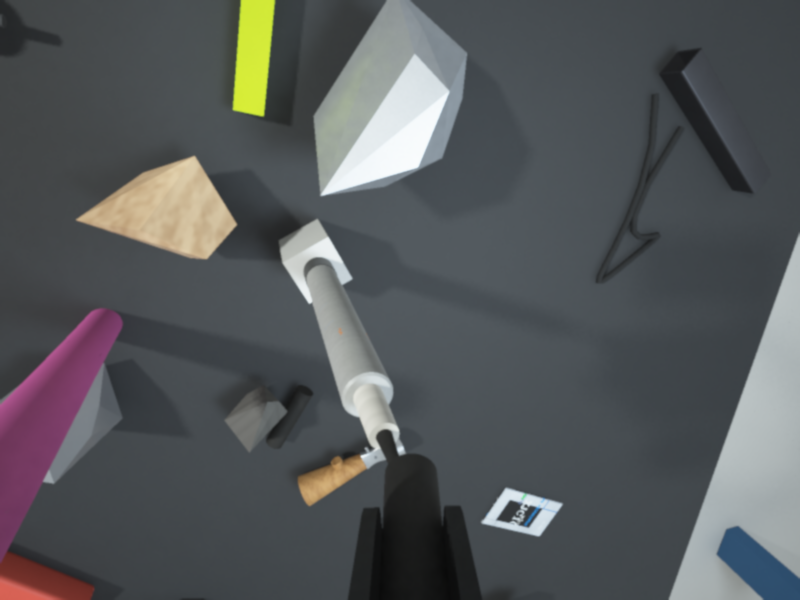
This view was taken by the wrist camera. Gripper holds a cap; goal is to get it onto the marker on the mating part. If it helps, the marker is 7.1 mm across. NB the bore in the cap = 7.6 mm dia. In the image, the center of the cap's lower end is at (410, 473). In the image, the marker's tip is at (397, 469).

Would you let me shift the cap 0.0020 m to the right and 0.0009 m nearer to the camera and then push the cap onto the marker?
Not yet. That move goes the wrong way. Swing the cap's back end 15 deg to the right and 6 deg further from the camera, pivoting on its leading end. Shift the cap 0.0020 m to the left and 0.0009 m nearer to the camera. Then guide it straight on.
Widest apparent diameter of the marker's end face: 12 px
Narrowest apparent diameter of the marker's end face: 9 px
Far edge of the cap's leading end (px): (418, 492)
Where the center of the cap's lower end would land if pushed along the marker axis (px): (408, 467)
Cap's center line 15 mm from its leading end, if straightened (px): (440, 542)
